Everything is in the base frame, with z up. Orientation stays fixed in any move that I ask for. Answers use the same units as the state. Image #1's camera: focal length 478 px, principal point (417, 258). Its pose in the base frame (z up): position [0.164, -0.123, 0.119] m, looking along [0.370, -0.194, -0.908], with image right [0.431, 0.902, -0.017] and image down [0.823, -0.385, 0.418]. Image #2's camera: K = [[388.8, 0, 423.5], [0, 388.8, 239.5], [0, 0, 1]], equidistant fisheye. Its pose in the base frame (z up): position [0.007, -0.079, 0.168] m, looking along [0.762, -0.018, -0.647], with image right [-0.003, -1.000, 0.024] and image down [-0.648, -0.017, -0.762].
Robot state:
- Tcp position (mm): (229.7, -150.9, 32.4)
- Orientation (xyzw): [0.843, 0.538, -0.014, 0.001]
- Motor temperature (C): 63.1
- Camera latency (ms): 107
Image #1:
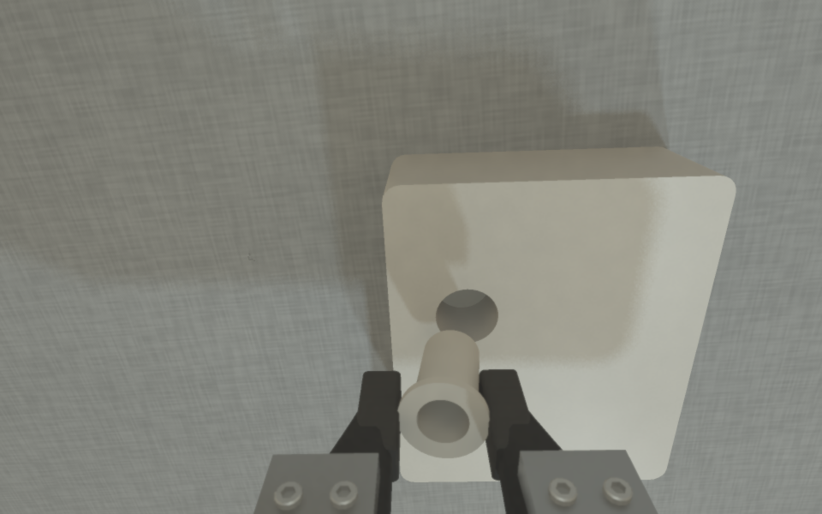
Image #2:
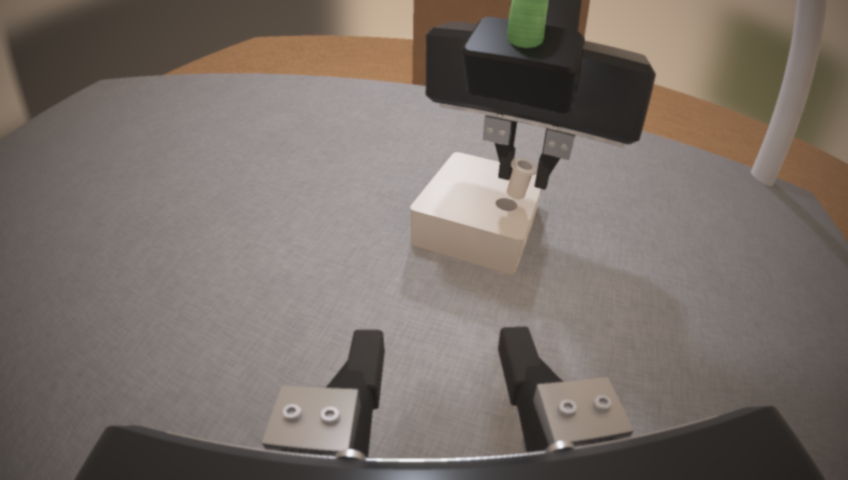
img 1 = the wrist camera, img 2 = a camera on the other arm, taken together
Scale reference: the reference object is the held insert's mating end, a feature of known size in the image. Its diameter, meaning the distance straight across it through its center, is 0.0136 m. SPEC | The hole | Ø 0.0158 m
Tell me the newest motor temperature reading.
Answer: 63.1 C
